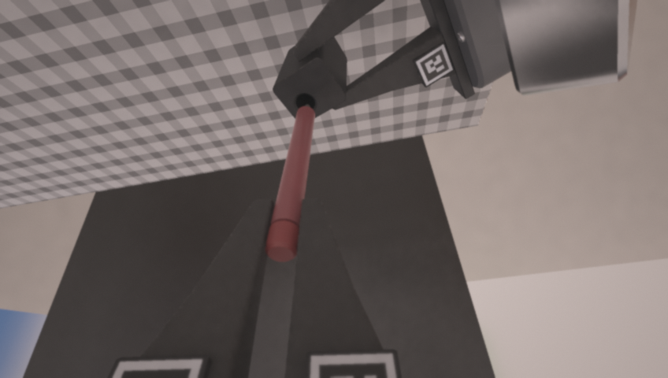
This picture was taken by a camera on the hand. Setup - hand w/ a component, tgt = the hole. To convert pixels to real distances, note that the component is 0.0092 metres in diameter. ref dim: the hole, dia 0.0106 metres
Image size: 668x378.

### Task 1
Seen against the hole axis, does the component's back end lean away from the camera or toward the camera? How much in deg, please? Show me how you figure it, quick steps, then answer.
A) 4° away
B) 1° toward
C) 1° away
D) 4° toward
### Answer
If it were straight, the component would be seen about 30° from end-on
It's seen about 26° from end-on
Its back end leans 30 - 26 = 4° toward the camera, so its leading end points away from the camera
Answer: D
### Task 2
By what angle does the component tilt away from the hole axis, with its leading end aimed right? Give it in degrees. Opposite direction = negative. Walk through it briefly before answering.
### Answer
Leading end at [307, 104]
50 mm back along its center line: [298, 158]
If it were straight, that would be at [295, 164]
The difference has a component of 1.6 px right
At about 2.47 px/mm, that's 1.6 / 2.47 = 0.6 mm
Its back end leans asin(0.6 / 50) = 1° that way, so its leading end points left
Answer: -1
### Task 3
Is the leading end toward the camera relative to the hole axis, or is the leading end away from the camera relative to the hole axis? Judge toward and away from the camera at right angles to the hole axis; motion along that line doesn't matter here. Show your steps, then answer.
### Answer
Leading end at [307, 104], hole at [305, 104]
Gap along the axis ≈ 1.8 mm
Pushed straight in, it lands at [308, 102]
Its miss has a component of 1.9 px toward the camera
Scale that way ≈ 1.67 px/mm
Offset = 1.9 / 1.67 = 1.1 mm
Answer: toward
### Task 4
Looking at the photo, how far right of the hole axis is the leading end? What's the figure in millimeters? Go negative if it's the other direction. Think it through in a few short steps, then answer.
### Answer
Leading end at [307, 104], hole at [305, 104]
Gap along the axis ≈ 1.8 mm
Pushed straight in, it lands at [308, 102]
Its miss has a component of 2.7 px right
Scale that way ≈ 1.88 px/mm
Offset = 2.7 / 1.88 = 1.4 mm
Answer: +1.4
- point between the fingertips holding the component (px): [288, 204]
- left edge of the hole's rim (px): [295, 101]
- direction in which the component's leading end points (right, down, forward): [0.01, -0.66, 0.75]
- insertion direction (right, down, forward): [0.04, -0.70, 0.71]
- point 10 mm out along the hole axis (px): [303, 113]
